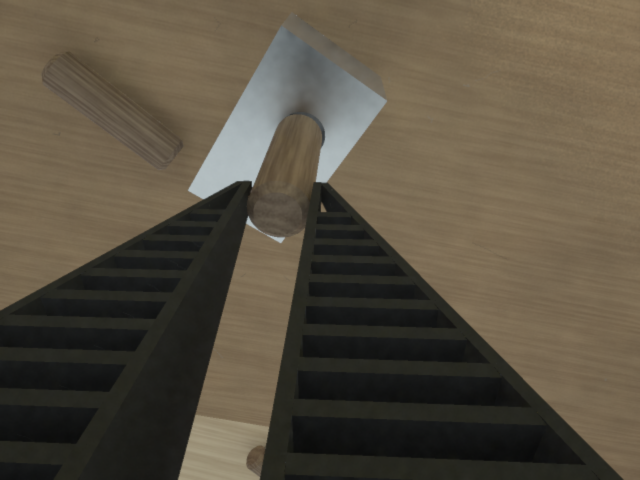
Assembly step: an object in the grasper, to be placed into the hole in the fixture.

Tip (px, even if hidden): (299, 135)
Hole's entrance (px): (301, 135)
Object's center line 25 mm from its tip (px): (290, 166)
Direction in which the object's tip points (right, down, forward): [0.06, -0.54, 0.84]
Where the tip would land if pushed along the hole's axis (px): (299, 135)
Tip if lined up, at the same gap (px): (301, 135)
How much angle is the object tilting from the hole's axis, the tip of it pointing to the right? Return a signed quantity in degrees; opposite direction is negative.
0.6
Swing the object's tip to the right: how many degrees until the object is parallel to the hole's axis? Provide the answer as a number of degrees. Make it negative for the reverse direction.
-0.6
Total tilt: 0.7 degrees
